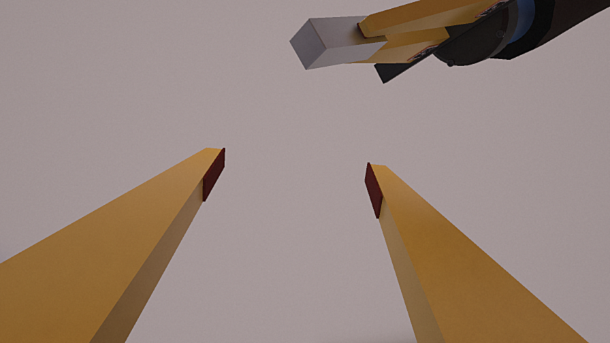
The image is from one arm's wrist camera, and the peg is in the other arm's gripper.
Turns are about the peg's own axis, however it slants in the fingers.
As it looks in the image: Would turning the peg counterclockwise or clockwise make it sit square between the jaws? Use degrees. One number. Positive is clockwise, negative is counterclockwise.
5
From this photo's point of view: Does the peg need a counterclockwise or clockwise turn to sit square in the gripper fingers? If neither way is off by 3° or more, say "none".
clockwise
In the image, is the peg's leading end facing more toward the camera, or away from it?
toward
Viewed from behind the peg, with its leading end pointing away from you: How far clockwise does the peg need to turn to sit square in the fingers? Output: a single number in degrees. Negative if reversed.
-5
